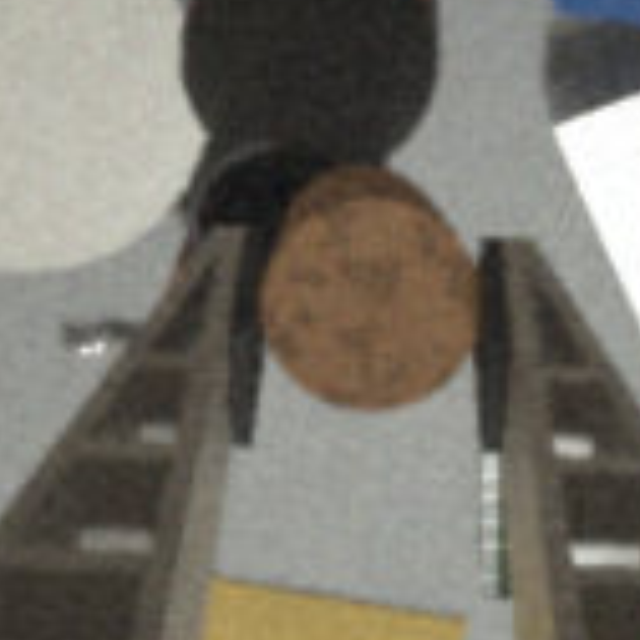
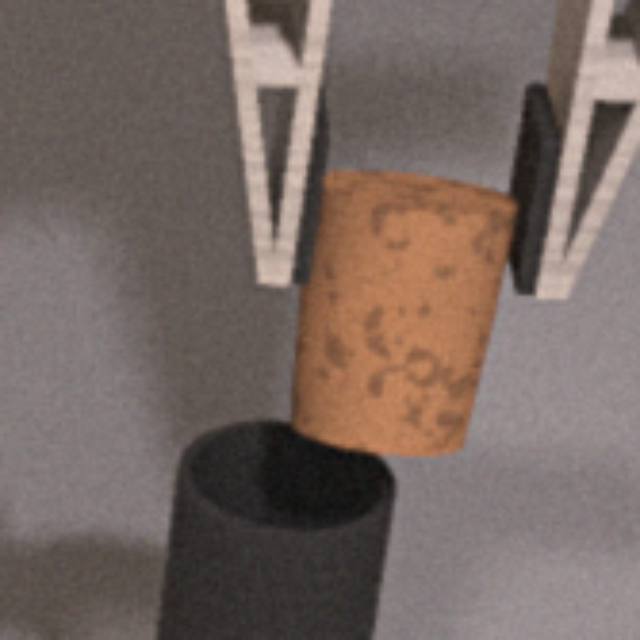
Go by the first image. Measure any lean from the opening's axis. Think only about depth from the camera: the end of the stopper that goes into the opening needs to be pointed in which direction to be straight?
Toward the camera
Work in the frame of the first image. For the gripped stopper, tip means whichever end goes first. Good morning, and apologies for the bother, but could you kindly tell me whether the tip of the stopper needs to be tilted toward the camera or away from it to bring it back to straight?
Toward
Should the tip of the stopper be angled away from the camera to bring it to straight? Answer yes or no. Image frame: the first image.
no
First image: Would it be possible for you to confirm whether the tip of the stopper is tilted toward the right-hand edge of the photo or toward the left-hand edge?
It is tilted toward the left-hand edge.
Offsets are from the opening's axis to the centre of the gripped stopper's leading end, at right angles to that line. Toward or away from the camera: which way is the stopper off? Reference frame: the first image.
Toward the camera
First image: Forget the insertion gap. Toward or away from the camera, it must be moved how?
Away from the camera
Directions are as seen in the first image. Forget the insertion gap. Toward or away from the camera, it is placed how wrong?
Too much toward the camera
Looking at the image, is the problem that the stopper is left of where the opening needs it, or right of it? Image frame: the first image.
It's right of it.
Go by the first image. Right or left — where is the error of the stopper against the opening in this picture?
Right
